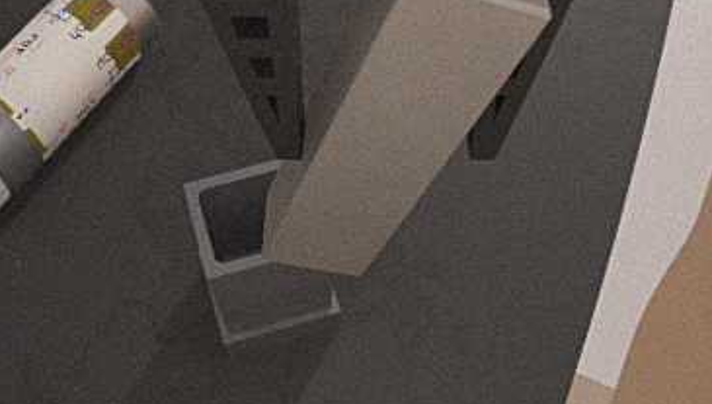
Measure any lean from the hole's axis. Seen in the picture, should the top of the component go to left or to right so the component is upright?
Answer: left

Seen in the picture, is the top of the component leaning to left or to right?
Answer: right

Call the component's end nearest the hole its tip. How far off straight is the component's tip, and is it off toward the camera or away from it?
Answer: 4°, toward the camera

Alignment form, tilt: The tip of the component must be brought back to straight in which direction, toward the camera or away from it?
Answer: The tip must be brought back 4° away from the camera.

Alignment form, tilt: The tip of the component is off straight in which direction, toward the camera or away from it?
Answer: The tip is off straight by 4° toward the camera.

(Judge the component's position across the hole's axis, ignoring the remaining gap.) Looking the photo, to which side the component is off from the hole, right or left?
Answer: Right

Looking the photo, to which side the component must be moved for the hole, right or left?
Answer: Left

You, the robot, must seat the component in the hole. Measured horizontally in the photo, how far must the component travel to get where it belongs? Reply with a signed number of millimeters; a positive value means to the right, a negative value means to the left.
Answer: -11.6 mm

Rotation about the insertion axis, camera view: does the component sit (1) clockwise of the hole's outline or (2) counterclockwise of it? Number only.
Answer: 1

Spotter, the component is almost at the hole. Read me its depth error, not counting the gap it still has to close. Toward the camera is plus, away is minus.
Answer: +13.0 mm
